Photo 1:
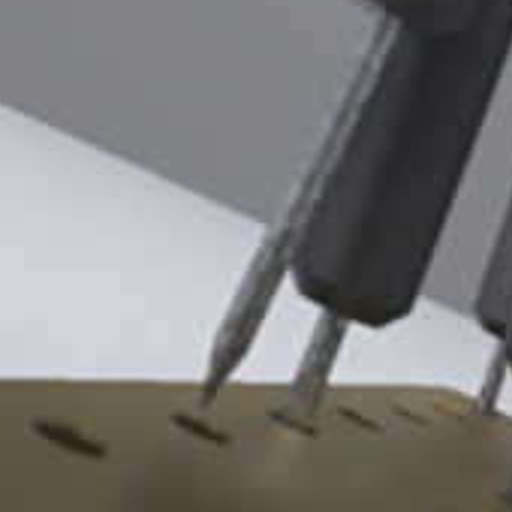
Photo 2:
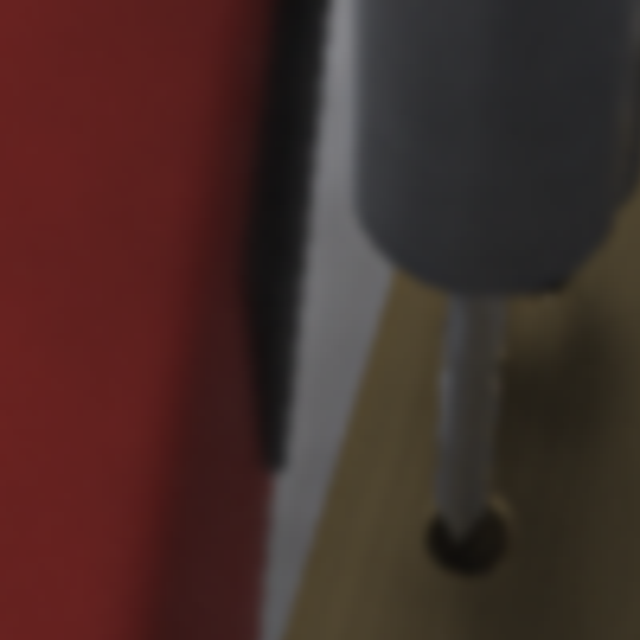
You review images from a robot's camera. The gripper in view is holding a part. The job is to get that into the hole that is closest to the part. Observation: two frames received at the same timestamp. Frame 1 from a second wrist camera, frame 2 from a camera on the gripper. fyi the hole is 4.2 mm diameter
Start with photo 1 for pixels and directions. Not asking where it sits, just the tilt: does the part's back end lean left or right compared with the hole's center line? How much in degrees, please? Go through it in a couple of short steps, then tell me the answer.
Bottom at (202, 405)
20 mm back along its center line: (337, 122)
If it were straight, that would be at (327, 117)
The difference has a component of 11.4 px right
At about 13.31 px/mm, that's 11.4 / 13.31 = 0.9 mm
Its back end leans asin(0.9 / 20) = 3° that way, so its bottom points left
=> right, 3°
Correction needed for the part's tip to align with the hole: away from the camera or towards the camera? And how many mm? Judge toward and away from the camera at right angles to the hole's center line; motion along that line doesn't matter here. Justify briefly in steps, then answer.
Photo 1: bottom at (202, 405), hole at (202, 429)
Photo 2: bottom at (458, 536), hole at (468, 532)
Let g be the gap along the axis, d the offset away from photo 1's camera, and s the offset to the right in photo 1
s ≈ -0.6 mm
In photo 1 it looks 1.2 mm out along the axis: 0.98 g + 0.19 d = 1.2
In photo 2 it looks -0.2 mm out along the axis: 0.46 g + 0.87 d + 0.15 s = -0.2
Solving: g = 1.4 mm, d = -0.9 mm
=> away, 0.9 mm
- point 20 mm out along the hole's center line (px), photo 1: (327, 139)
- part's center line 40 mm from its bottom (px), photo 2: (497, 37)
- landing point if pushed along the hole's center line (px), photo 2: (458, 549)
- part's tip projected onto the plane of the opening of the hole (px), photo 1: (192, 427)
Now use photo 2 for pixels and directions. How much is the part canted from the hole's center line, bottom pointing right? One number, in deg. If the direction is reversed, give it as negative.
-3
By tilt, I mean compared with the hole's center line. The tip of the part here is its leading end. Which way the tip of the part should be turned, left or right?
It should be turned to the right.
